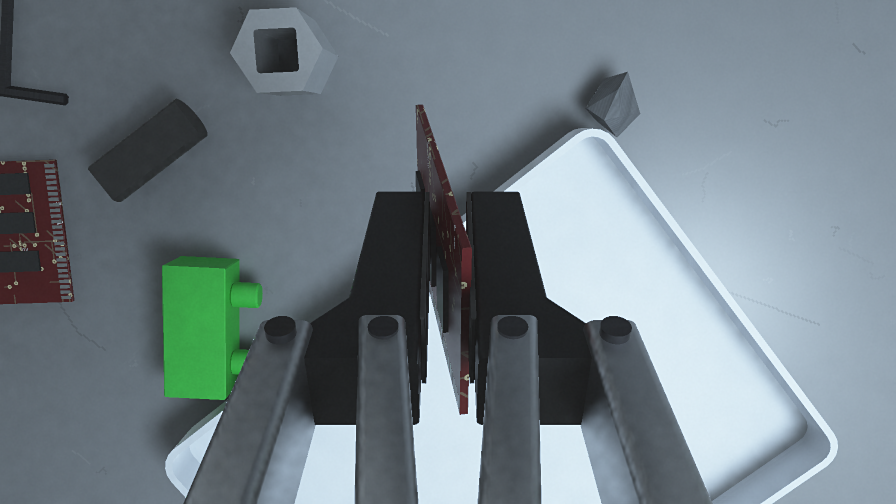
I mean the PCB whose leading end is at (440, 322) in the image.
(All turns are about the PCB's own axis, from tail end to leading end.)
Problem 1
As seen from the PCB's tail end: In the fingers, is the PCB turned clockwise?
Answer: no

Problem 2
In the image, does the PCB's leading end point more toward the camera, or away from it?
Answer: away

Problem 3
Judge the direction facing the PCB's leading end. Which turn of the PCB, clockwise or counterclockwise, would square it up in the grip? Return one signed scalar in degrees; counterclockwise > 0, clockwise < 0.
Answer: 10

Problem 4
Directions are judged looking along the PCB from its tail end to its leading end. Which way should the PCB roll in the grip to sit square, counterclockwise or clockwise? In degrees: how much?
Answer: clockwise, 10 degrees
